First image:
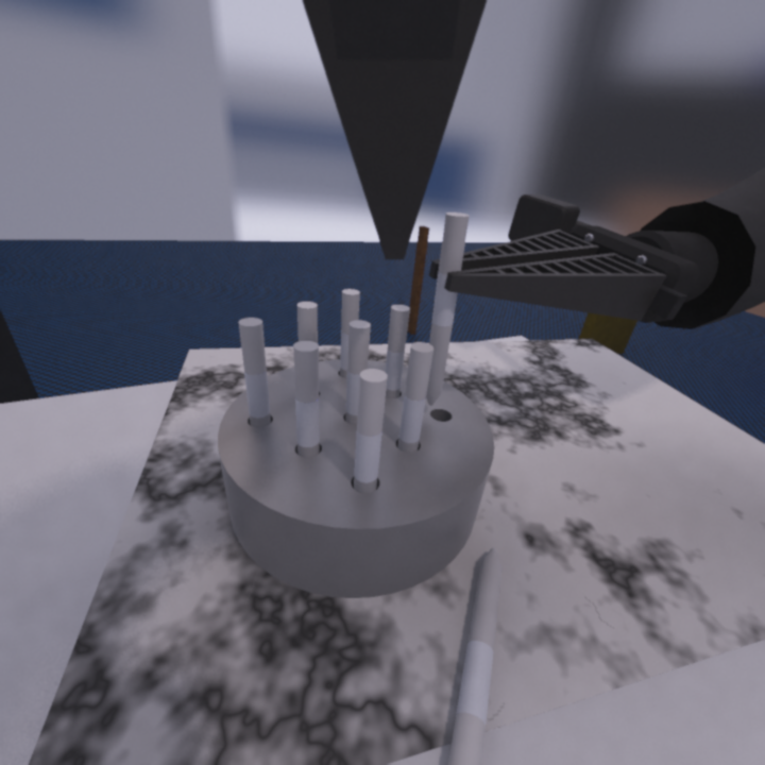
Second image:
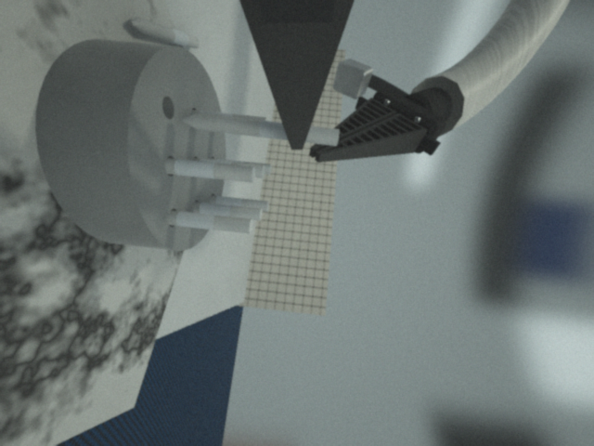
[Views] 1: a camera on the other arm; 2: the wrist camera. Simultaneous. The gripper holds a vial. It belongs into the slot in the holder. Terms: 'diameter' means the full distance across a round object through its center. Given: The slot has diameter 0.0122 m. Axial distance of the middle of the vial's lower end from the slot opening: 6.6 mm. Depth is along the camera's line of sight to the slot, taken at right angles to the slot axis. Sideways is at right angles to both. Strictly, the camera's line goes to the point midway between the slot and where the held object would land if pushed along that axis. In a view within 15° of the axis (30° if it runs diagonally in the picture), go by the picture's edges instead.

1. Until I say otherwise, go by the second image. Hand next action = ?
Shift the vial 6 mm up in the image and 3 mm closer to the camera. Then push it straight in.
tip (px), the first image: (430, 404)
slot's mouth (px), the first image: (441, 415)
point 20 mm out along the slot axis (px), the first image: (447, 383)
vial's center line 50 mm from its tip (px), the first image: (443, 315)
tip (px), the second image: (183, 119)
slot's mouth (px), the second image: (168, 107)
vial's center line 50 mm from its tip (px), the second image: (266, 129)
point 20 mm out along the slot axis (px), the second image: (202, 111)
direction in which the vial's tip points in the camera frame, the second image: [-0.99, -0.11, -0.01]
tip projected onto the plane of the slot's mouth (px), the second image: (172, 118)
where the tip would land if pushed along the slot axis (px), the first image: (429, 414)
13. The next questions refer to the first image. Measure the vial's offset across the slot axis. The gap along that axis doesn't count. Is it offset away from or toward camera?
Toward
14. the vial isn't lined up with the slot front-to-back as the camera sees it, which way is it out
forward, toward the camera
